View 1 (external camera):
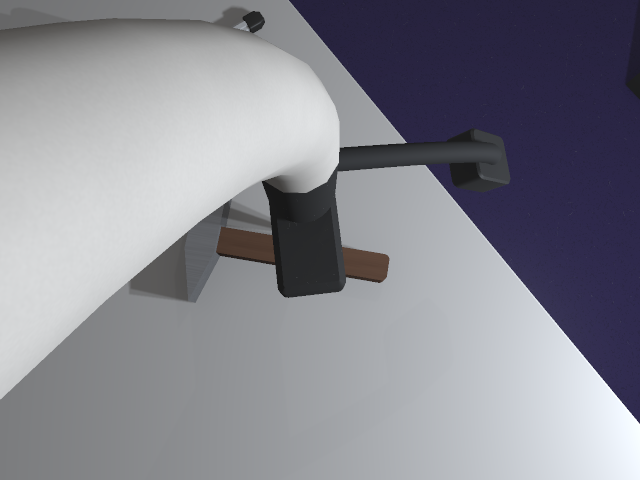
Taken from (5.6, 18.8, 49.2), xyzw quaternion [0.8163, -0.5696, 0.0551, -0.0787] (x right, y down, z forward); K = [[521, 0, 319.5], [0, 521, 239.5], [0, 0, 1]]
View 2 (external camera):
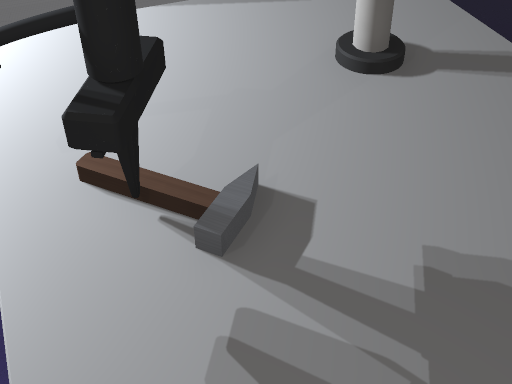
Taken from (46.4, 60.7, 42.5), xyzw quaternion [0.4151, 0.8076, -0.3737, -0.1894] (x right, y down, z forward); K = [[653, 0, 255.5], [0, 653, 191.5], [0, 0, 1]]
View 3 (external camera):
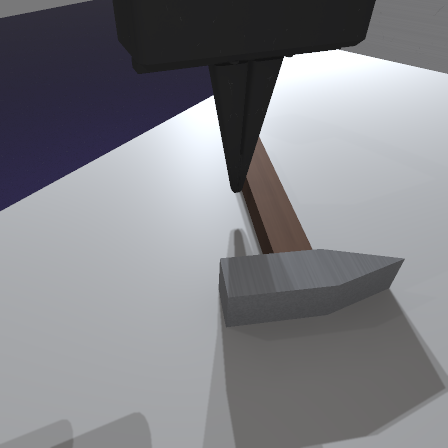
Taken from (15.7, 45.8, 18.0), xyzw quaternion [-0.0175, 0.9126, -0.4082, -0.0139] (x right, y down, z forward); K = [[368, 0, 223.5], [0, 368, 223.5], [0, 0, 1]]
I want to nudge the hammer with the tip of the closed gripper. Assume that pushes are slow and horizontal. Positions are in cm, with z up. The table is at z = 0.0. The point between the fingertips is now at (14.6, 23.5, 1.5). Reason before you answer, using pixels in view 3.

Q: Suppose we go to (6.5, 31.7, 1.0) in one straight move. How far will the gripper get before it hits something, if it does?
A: Path of the gripper's tip: (236, 190) to (372, 285)
Height above the table: 1.5 cm to 1.0 cm
After 0.9 cm, a finger hits the hammer at (251, 190).
Answer: About 0.9 cm
